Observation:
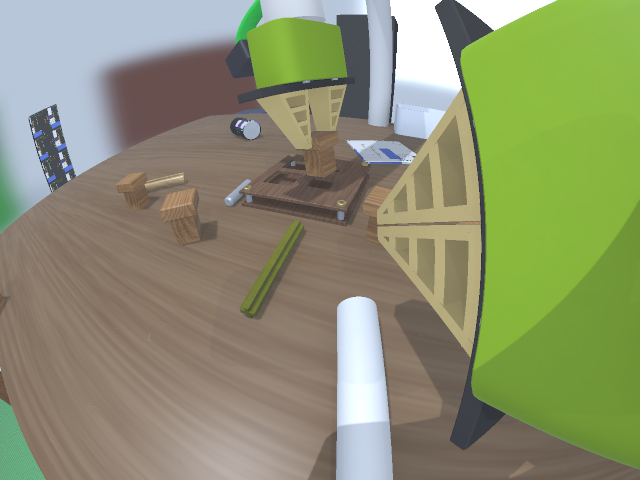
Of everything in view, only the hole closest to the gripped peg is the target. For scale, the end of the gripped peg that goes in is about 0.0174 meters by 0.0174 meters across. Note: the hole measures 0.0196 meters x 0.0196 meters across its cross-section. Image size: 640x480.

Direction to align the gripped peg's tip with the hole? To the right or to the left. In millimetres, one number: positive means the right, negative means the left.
-1
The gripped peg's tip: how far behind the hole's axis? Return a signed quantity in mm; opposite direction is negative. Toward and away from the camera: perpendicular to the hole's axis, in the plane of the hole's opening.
-1
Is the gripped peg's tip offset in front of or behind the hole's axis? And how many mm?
1 mm in front
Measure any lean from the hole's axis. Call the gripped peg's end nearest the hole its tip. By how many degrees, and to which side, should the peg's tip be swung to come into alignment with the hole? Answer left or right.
9 degrees, left
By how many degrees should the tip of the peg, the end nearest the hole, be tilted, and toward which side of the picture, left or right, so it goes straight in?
9° to the left
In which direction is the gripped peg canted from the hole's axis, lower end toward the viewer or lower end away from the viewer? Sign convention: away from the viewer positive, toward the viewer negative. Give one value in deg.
-3
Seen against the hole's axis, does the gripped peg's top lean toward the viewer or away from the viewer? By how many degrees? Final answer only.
3 degrees away
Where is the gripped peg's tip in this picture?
[321, 172]
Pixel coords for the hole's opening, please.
[321, 183]
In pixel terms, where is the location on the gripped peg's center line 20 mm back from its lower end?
[318, 149]
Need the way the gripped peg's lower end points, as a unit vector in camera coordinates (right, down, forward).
[0.15, 0.81, 0.56]
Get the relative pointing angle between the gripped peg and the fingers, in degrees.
0
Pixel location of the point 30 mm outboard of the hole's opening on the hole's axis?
[321, 148]
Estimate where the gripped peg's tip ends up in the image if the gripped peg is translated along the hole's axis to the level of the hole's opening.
[321, 183]
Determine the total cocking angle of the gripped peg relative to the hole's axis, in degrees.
9
